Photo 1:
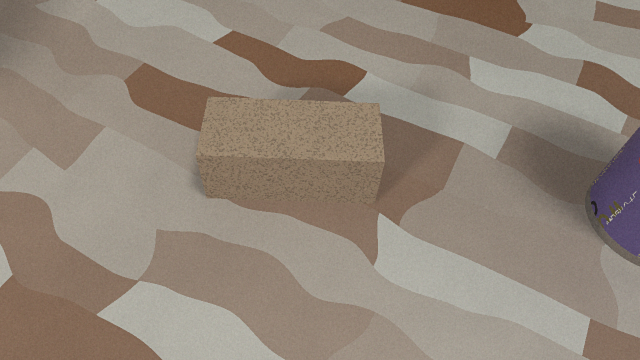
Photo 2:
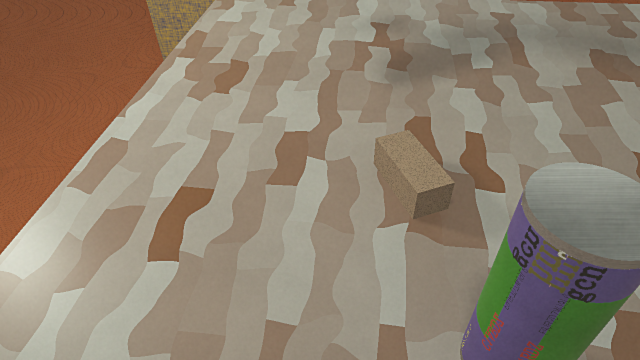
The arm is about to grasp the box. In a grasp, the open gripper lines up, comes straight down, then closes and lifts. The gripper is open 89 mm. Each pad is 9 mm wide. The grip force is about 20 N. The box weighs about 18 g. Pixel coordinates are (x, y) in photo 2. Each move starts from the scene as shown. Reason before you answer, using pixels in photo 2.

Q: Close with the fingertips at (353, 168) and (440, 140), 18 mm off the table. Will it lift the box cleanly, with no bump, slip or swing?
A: Way in: clear.
The fingers overlap it by 12 mm from their tips.
Width at the pads: 32 mm
Once gripped, the pads press on it about 5° from head-on.
Weight: about 18 g
Center of mass: (410, 172), 22 mm horizontally from the middle of where it's gripped
The pads can hold that.
Answer: Yes.

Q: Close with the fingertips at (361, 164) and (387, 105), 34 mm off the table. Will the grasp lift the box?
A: Way in: clear.
Between the pads: nothing. They close 5 mm short of it.
Answer: No

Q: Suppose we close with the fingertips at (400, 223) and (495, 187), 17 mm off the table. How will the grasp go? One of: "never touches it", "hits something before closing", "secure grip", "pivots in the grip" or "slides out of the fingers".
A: Way in: clear.
Between the pads: nothing. They close 4 mm to the side of it.
Answer: never touches it

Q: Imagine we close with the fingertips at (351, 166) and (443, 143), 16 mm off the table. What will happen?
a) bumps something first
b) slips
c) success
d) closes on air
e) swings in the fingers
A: Way in: clear.
The fingers overlap it by 13 mm from their tips.
Width at the pads: 31 mm
Once gripped, the pads press on it head-on.
Weight: about 18 g
Center of mass: (410, 172), 23 mm horizontally from the middle of where it's gripped
The pads can hold that.
Answer: c

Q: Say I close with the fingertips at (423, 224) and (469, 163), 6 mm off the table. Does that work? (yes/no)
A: Way in: clear.
The fingers overlap it by 23 mm from their tips.
They meet a corner or a slope.
That's too steep for friction to hold.
Answer: no
